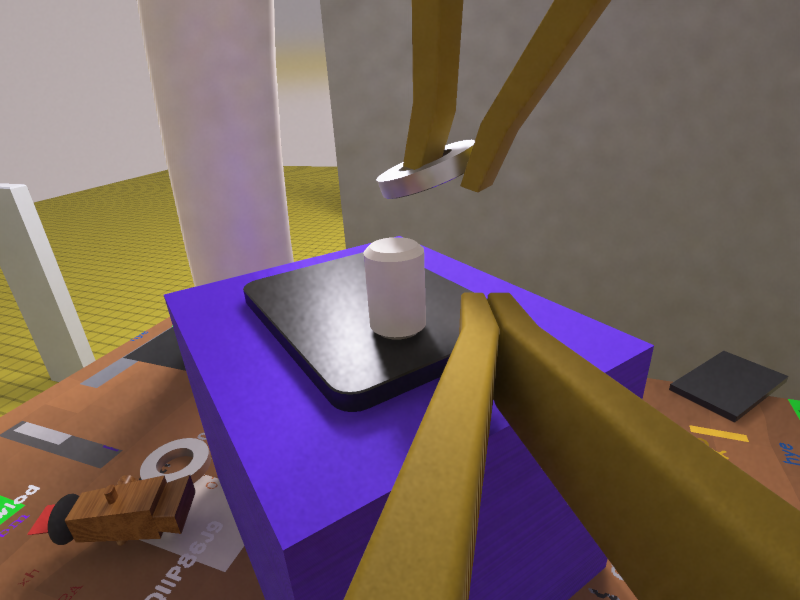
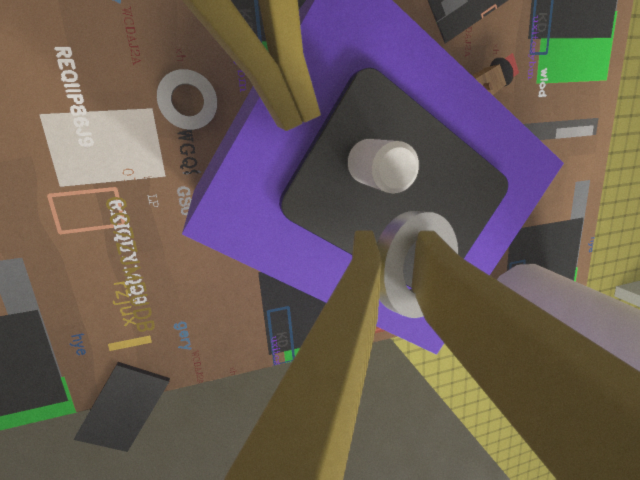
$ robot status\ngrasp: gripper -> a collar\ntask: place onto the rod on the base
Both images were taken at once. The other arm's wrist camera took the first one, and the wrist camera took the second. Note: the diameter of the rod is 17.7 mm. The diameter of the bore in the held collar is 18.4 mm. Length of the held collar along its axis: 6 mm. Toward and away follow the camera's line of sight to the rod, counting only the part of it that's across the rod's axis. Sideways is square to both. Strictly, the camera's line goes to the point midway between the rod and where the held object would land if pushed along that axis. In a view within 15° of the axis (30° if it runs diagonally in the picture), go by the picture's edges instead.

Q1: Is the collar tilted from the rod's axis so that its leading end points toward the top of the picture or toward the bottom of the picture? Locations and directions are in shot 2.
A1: down
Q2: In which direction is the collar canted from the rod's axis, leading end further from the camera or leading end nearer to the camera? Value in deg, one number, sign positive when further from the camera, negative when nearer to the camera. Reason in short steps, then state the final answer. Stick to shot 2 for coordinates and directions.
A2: Leading end at (410, 262)
10 mm back along its center line: (434, 268)
If it were straight, that would be at (426, 273)
The difference has a component of 6.1 px further from the camera
At about 2.72 px/mm, that's 6.1 / 2.72 = 2.2 mm
Its tail end leans asin(2.2 / 10) = 13° that way, so its leading end points nearer to the camera
So: -13
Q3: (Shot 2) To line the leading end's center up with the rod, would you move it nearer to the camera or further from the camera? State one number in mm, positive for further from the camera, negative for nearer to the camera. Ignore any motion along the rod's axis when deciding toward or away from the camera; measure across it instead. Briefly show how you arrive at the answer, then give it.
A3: Shot 2: leading end at (410, 262), rod at (398, 168)
Shot 1: leading end at (430, 177), rod at (393, 244)
Let g be the gap along the axis, d the offset away from shot 2's camera, and s the offset downward in shot 2
s ≈ 26.4 mm
In shot 2 it looks 11.2 mm out along the axis: 0.47 g + 0.86 d - 0.19 s = 11.2
In shot 1 it looks 21.0 mm out along the axis: 0.95 g + 0.25 d + 0.2 s = 21.0
Solving: g = 13.5 mm, d = 11.5 mm
So: -11.5
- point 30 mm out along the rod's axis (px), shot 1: (387, 135)
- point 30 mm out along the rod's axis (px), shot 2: (451, 180)
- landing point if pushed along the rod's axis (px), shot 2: (391, 249)
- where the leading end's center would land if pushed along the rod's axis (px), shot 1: (431, 218)
